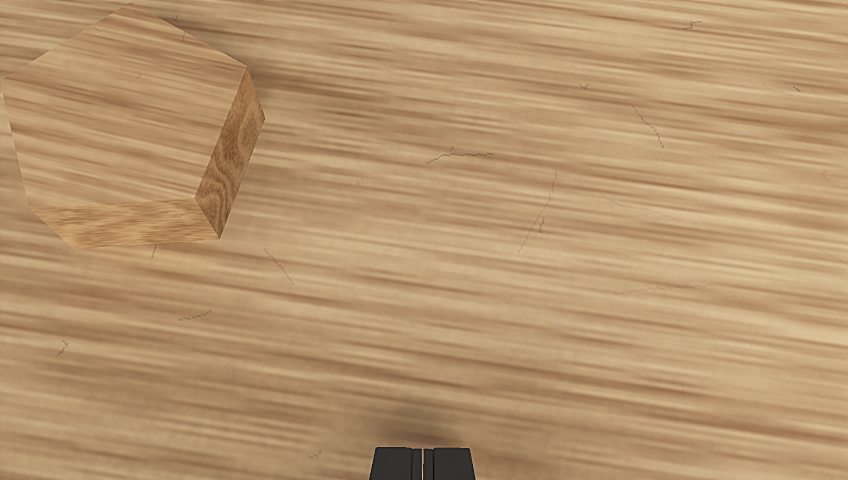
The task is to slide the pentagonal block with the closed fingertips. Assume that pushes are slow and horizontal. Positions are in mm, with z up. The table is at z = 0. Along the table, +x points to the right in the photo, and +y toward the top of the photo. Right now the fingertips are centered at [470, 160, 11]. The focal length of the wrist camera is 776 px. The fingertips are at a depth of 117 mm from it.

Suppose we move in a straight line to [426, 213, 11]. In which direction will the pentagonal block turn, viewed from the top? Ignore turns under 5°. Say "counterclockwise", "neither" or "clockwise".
neither
